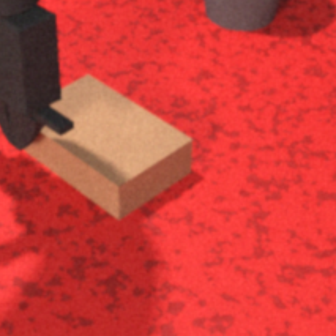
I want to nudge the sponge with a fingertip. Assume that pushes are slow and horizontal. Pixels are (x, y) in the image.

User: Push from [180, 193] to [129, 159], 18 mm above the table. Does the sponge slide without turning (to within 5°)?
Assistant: Yes.
